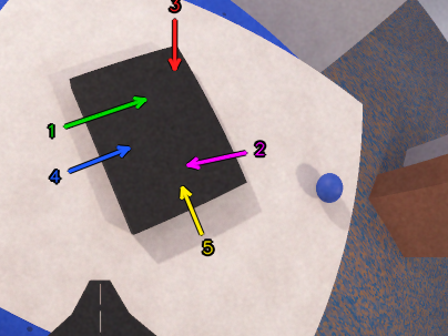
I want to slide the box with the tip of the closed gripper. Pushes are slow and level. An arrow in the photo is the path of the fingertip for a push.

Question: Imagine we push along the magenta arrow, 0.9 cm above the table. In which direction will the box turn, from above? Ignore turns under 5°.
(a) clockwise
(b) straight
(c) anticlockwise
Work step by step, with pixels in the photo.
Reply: The push goes from (245, 152) to (188, 165).
In the photo, it goes mostly left.
The center of mass is at (157, 132).
The push's line passes below the center of mass.
Pushing left, below the center of mass, turns it clockwise.
Answer: a
